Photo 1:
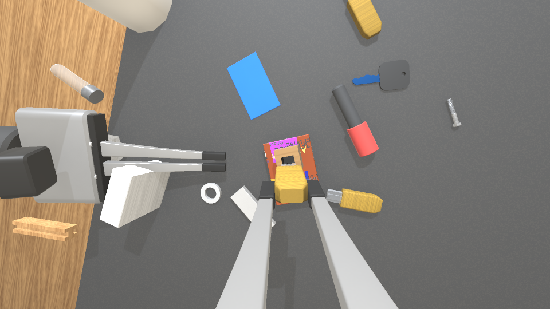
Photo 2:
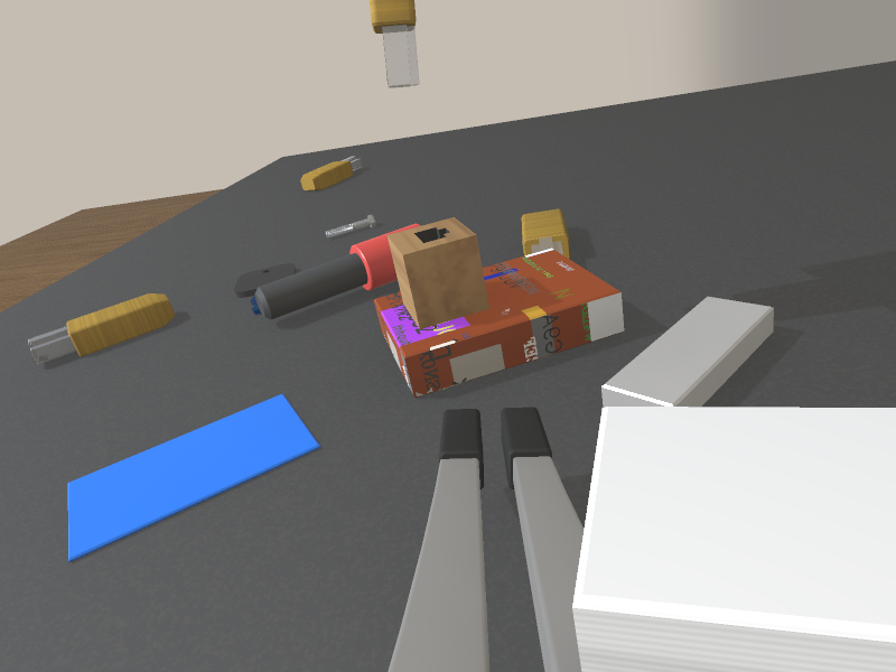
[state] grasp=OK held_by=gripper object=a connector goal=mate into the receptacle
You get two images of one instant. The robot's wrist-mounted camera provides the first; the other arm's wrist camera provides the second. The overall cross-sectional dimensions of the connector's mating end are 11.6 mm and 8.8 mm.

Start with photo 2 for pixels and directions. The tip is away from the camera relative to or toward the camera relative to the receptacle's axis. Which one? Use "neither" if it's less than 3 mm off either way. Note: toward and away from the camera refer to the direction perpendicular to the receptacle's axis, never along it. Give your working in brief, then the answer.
Tip at (399, 86), receptacle at (429, 235)
Gap along the axis ≈ 42.9 mm
Pushed straight in, it lands at (429, 230)
Its miss has a component of 4.7 px away from the camera
Scale that way ≈ 0.96 px/mm
Offset = 4.7 / 0.96 = 4.9 mm
Answer: away

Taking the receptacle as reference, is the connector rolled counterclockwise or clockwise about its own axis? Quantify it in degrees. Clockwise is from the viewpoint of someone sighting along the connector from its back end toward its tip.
clockwise, 11 degrees

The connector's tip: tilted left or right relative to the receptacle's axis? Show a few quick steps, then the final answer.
Tip at (399, 86)
20 mm back along its center line: (392, 8)
If it were straight, that would be at (383, 8)
The difference has a component of 8.7 px right
At about 3.68 px/mm, that's 8.7 / 3.68 = 2.4 mm
Its back end leans asin(2.4 / 20) = 7° that way, so its tip points left
Answer: left

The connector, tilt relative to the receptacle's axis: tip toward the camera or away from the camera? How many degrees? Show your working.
If it were straight, the connector would be seen about 85° from end-on
It's seen about 93° from end-on
Its back end leans 93 - 85 = 8° away from the camera, so its tip points toward the camera
Answer: toward, 8 degrees
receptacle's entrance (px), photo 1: (287, 160)
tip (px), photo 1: (288, 167)
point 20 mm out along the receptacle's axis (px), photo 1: (285, 163)
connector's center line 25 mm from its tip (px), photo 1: (289, 178)
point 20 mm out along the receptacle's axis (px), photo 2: (416, 170)
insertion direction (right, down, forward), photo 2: [0.19, 0.88, 0.44]
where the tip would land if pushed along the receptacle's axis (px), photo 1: (293, 160)

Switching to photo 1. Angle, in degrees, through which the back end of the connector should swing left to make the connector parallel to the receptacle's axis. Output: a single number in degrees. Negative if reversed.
8

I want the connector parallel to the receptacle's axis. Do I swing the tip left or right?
right

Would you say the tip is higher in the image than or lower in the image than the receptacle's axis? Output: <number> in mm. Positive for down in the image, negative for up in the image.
0.2
